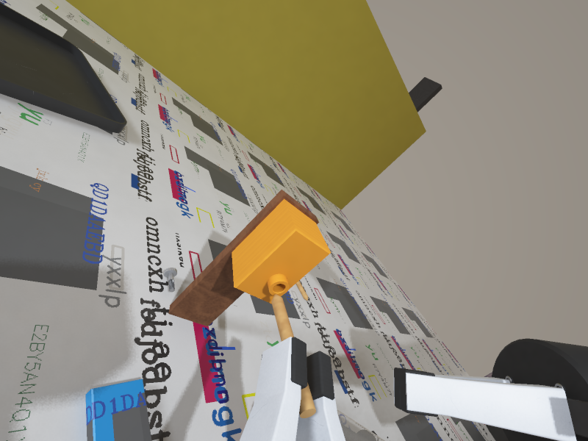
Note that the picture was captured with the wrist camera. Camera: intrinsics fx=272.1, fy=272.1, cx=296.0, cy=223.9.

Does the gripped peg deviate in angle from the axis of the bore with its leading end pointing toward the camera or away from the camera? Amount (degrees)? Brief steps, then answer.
If it were straight, the gripped peg would be seen about 50° from end-on
It's seen about 47° from end-on
Its rear end leans 50 - 47 = 3° toward the camera, so its leading end points away from the camera
Answer: away, 3°
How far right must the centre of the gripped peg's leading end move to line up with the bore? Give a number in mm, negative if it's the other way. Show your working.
Leading end at (275, 295), bore at (279, 288)
Gap along the axis ≈ 0.9 mm
Pushed straight in, it lands at (275, 294)
Its miss has a component of 4.8 px left
Scale that way ≈ 1.82 px/mm
Offset = 4.8 / 1.82 = 2.6 mm
Answer: 2.6
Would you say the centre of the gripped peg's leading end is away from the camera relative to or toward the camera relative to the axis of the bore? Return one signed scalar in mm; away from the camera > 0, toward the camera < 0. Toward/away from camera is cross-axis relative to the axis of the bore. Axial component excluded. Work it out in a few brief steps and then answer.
Leading end at (275, 295), bore at (279, 288)
Gap along the axis ≈ 0.9 mm
Pushed straight in, it lands at (275, 294)
Its miss has a component of 4.6 px away from the camera
Scale that way ≈ 1.2 px/mm
Offset = 4.6 / 1.2 = 3.8 mm
Answer: 3.8
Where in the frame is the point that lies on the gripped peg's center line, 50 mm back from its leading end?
(300, 385)
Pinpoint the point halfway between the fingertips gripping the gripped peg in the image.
(296, 355)
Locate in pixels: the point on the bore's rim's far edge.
(280, 292)
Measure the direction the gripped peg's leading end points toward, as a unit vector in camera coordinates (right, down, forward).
[-0.26, -0.51, 0.82]
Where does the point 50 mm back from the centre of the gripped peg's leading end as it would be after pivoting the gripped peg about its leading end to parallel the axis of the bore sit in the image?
(296, 390)
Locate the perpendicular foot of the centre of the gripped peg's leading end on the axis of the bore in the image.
(279, 289)
